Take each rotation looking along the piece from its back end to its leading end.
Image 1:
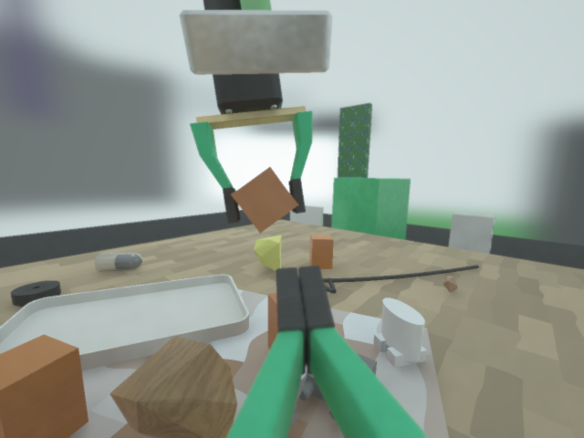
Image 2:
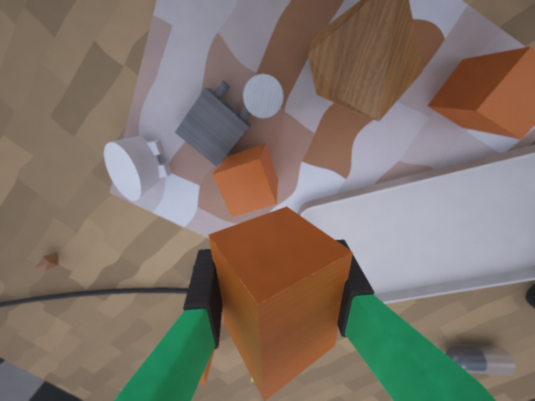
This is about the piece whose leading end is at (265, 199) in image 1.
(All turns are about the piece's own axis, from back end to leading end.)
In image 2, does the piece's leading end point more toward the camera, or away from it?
toward

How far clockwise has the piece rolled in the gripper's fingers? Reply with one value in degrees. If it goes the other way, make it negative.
+28.2

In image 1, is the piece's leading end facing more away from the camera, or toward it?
toward
